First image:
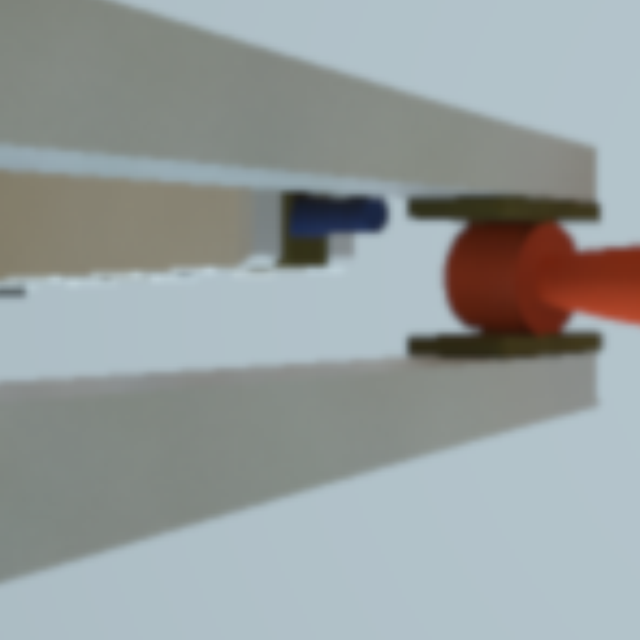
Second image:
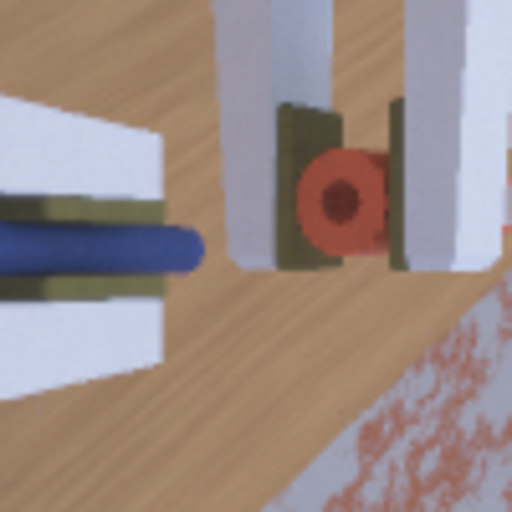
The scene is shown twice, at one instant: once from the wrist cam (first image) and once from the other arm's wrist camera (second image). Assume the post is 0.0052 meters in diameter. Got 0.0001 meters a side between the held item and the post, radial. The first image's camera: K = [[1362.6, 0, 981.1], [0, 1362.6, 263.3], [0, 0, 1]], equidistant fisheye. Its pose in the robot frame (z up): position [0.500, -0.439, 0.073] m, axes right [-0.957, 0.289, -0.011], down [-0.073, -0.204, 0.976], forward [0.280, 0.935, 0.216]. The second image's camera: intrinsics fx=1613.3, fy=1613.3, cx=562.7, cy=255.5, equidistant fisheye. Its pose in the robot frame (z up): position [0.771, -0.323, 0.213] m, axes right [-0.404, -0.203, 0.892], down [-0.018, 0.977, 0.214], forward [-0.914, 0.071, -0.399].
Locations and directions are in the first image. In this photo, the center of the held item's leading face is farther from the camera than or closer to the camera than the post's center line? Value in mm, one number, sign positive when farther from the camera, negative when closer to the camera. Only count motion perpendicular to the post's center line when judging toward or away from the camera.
-6.3
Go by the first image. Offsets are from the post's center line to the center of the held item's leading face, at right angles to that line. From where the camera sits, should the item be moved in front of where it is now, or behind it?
behind
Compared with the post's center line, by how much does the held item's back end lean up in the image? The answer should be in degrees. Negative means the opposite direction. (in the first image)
-3
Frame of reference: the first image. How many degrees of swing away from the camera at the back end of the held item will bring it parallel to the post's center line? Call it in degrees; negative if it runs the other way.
+1
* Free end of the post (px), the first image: (376, 213)
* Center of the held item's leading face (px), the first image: (476, 274)
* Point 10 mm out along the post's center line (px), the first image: (431, 211)
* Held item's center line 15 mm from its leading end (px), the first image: (575, 281)
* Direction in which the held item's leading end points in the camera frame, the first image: [-0.95, -0.04, 0.31]
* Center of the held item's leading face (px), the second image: (340, 201)
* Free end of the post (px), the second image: (185, 249)
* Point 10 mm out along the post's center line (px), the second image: (230, 250)
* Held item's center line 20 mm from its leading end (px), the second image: (415, 203)
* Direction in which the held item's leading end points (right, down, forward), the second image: [-0.38, 0.02, -0.93]
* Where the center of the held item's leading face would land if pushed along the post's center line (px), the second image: (248, 195)
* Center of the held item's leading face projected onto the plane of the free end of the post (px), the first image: (346, 275)
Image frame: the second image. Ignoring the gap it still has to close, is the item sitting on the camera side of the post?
Yes
